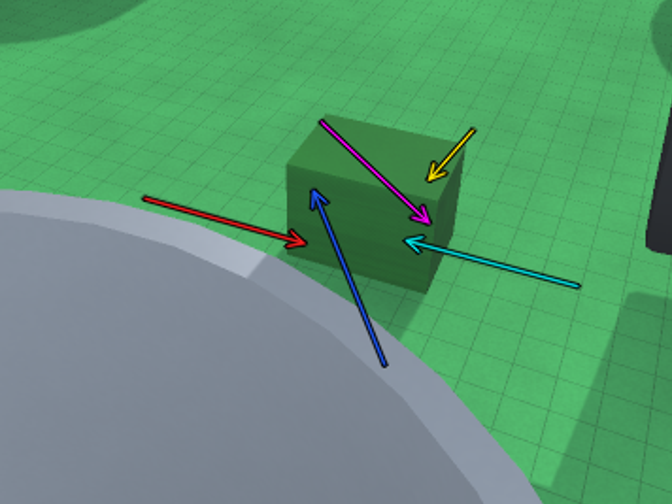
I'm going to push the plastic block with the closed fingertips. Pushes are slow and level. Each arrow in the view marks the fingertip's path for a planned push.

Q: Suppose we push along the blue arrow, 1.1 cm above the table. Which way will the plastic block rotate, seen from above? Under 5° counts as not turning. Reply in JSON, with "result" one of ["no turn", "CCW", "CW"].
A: {"result": "CW"}
